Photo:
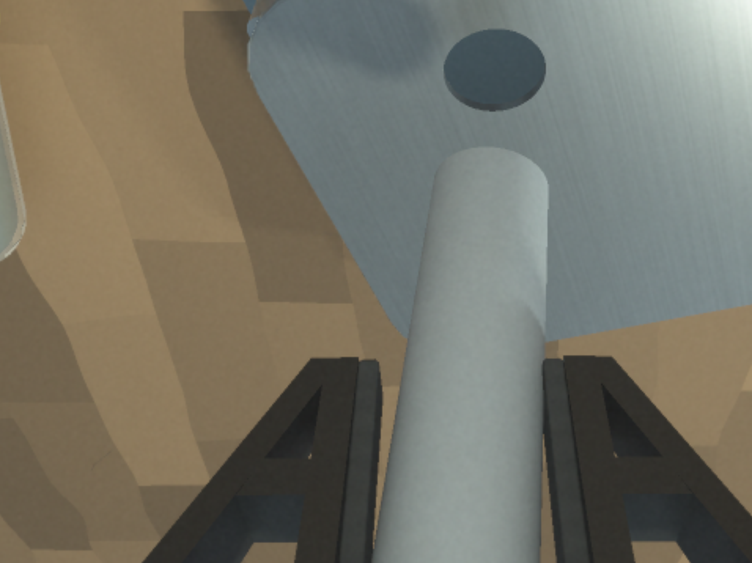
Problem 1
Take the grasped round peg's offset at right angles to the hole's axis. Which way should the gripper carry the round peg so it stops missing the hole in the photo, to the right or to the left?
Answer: It should carry it to the right.
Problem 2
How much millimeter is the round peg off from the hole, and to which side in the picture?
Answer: 1.7 mm to the left
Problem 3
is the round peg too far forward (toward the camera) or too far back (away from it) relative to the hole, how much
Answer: too far back, 2.3 mm
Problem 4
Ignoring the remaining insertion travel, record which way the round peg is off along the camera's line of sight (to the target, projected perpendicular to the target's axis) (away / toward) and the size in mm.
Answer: Away, 2.3 mm
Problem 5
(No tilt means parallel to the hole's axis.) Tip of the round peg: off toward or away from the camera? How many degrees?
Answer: Toward, 4°
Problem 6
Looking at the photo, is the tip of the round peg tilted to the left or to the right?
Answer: To the right.
